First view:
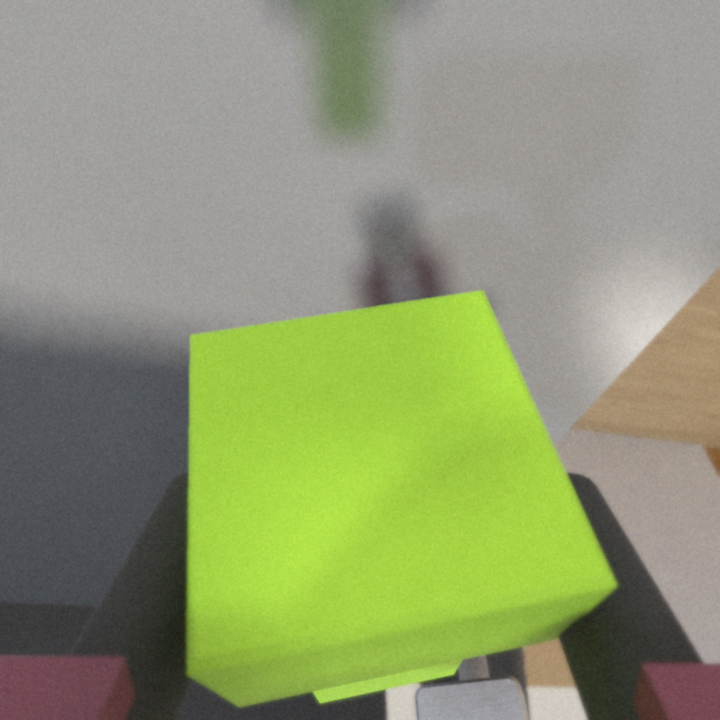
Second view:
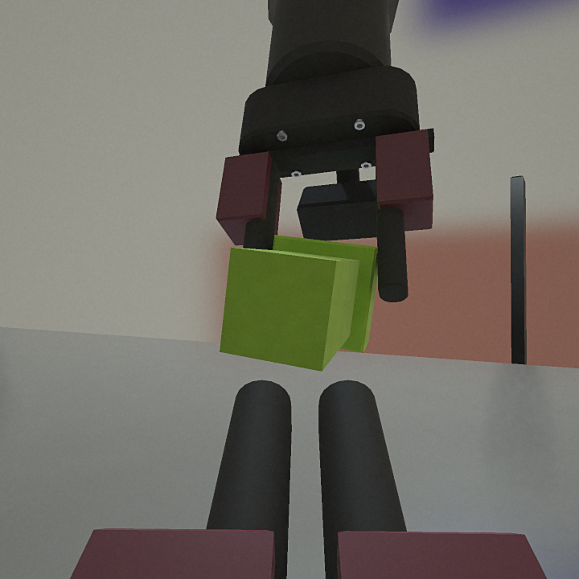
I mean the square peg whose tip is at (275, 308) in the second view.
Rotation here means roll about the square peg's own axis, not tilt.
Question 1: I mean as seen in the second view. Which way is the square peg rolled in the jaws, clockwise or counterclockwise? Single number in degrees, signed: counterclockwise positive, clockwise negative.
-11

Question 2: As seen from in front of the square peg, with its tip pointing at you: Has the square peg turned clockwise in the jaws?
Yes

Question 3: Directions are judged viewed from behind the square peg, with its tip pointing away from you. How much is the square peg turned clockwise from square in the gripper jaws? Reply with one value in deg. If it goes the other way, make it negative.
-11

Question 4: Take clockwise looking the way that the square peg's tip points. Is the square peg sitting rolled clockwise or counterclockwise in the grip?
Counterclockwise
